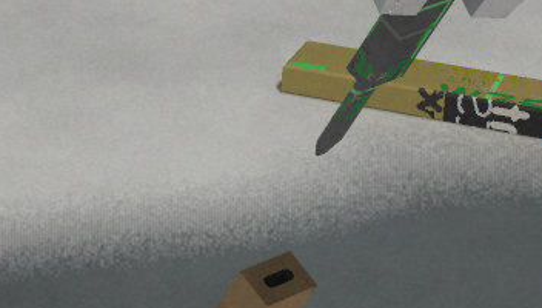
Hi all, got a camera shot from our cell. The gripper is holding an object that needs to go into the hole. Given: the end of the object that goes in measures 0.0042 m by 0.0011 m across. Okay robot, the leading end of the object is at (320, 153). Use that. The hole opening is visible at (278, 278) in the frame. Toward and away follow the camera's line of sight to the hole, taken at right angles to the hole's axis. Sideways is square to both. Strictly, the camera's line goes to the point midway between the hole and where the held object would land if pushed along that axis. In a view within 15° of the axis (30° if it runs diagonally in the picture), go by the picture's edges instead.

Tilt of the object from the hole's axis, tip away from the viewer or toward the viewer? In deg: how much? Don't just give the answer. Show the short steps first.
If it were straight, the object would be seen about 49° from end-on
It's seen about 50° from end-on
Its tail end leans 50 - 49 = 1° away from the viewer, so its tip points toward the viewer
Answer: Toward, 1°
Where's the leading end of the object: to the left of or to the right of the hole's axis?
Left
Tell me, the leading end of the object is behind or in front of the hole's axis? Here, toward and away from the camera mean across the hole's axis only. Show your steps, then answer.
Tip at (320, 153), hole at (278, 278)
Gap along the axis ≈ 18.7 mm
Pushed straight in, it lands at (258, 249)
Its miss has a component of 13.1 px away from the viewer
Scale that way ≈ 5.73 px/mm
Offset = 13.1 / 5.73 = 2.3 mm
Answer: Behind
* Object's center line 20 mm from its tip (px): (397, 36)
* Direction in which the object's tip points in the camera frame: [-0.36, 0.67, 0.65]
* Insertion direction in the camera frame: [-0.34, 0.67, 0.66]
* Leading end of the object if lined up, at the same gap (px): (342, 182)
